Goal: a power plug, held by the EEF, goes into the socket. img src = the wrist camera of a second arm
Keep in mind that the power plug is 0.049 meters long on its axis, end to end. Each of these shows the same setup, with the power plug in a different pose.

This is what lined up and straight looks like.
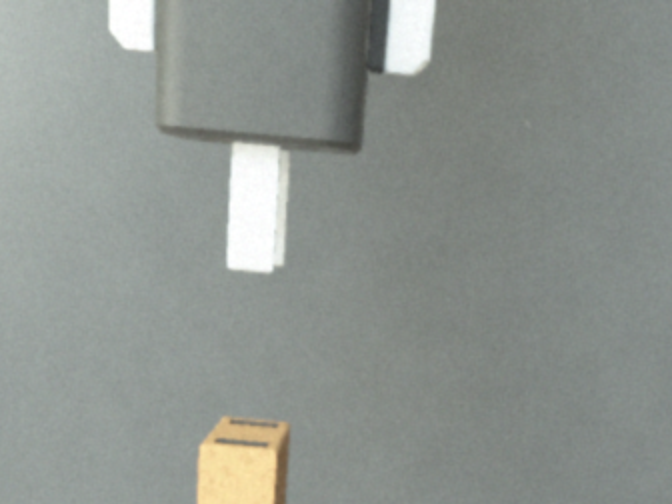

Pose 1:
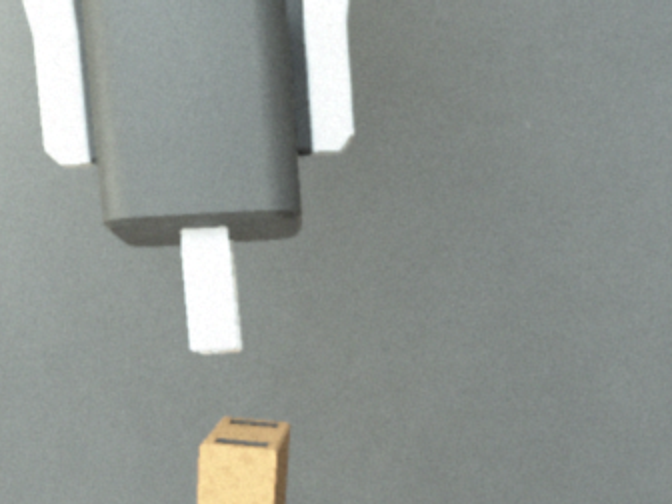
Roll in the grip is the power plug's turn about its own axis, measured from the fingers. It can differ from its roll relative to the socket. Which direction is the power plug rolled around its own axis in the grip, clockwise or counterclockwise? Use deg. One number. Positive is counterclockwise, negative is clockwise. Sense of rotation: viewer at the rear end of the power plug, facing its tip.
0

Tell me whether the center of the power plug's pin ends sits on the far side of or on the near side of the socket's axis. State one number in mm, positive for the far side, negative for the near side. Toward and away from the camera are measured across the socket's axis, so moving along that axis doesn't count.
-1.8

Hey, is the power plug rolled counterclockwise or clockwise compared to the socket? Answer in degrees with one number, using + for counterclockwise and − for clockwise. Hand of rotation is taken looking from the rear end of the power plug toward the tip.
6

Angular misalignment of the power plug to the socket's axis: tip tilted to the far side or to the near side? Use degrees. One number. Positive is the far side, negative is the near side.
-11

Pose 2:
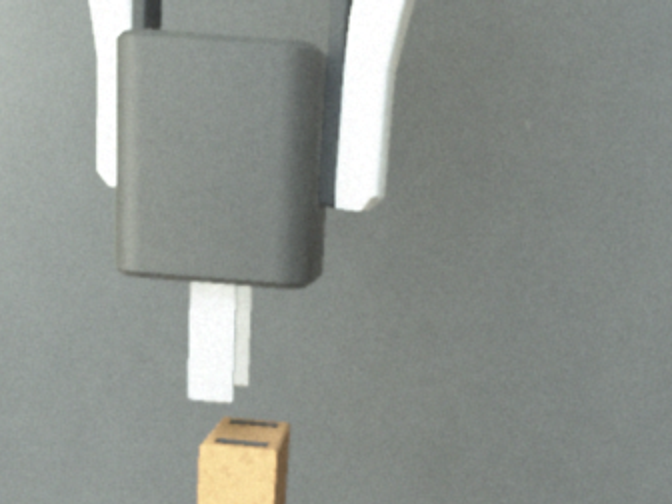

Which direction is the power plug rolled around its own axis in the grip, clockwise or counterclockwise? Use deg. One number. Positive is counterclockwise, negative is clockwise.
21

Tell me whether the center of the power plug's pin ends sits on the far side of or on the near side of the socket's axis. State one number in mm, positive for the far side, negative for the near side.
-0.2

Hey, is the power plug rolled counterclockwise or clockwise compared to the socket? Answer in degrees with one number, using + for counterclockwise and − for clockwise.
-2

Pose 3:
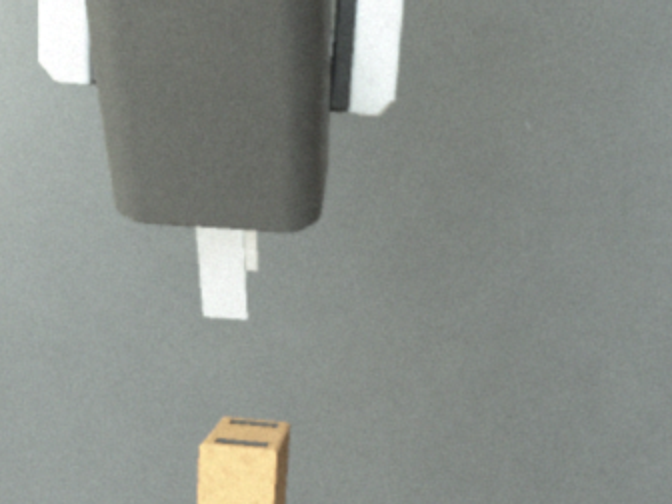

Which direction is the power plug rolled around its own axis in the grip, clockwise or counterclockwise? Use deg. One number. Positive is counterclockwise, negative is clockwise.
-9

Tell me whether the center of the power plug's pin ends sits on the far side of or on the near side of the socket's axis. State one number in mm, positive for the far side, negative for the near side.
3.6

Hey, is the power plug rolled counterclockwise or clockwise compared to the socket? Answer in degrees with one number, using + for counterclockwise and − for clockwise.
2

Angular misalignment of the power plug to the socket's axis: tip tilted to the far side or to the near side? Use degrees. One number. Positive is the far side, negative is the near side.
29

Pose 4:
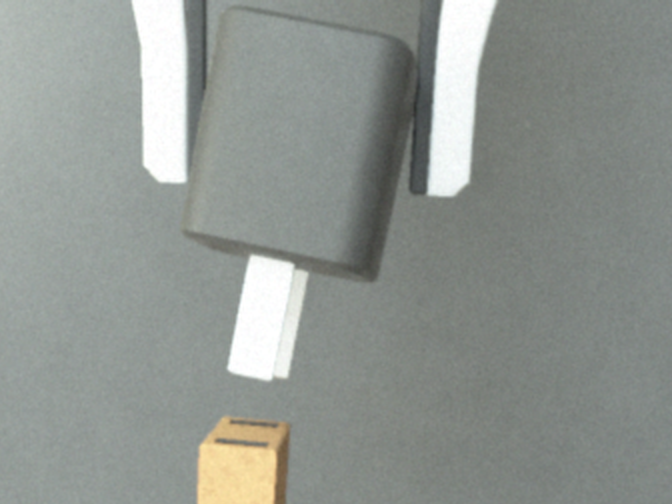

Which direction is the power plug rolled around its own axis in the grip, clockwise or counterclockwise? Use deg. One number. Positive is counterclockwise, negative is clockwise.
-10

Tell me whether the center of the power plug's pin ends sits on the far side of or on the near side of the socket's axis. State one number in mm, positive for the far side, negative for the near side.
-1.0

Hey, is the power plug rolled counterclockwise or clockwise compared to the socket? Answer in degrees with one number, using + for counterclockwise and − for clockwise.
-5

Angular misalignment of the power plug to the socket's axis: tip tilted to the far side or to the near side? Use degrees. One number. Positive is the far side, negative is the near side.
-7

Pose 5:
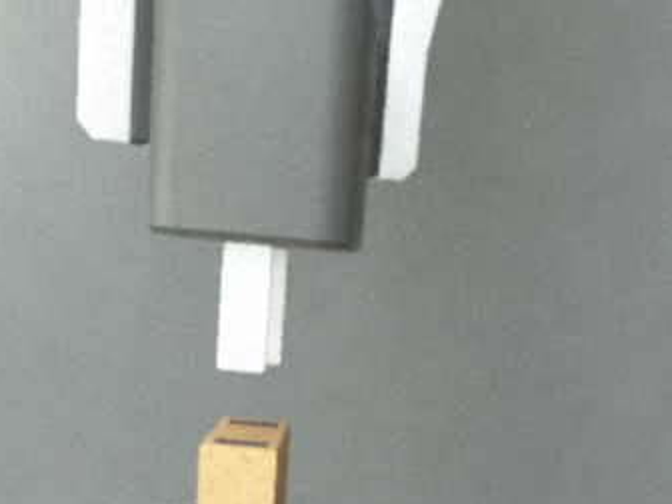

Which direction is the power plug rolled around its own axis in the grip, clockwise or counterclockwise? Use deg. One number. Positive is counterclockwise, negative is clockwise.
-31

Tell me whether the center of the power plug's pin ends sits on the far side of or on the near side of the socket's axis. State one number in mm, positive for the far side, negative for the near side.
-8.0

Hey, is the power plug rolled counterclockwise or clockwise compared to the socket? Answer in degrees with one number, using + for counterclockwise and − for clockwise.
-3

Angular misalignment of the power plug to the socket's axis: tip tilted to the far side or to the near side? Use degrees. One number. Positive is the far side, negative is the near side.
-4

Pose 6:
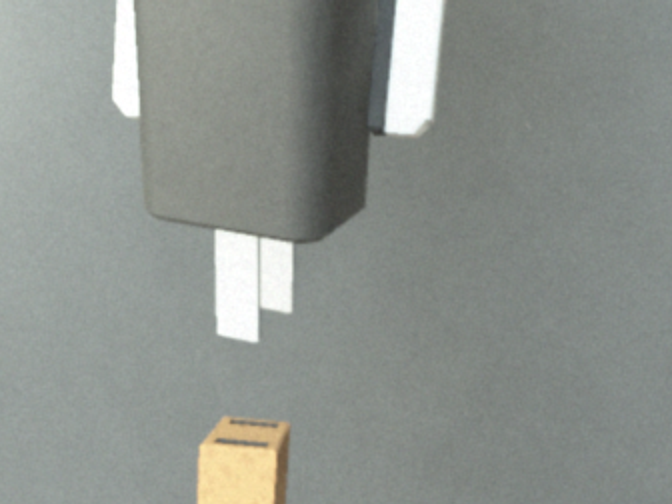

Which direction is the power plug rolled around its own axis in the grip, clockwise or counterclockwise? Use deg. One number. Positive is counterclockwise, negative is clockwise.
-7

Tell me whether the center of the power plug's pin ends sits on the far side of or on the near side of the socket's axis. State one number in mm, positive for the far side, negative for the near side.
3.5

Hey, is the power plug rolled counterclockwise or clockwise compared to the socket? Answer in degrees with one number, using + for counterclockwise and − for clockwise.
-16

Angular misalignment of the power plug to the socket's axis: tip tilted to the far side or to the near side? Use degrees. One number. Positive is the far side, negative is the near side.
15

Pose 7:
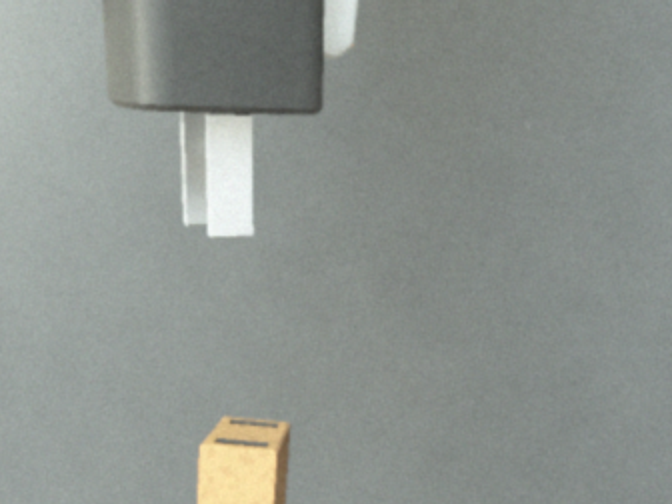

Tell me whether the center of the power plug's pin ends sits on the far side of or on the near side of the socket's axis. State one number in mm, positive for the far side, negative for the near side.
7.4

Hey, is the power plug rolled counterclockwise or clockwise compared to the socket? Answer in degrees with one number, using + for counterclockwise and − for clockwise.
28

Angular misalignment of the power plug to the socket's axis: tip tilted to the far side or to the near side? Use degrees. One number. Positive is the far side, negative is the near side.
6
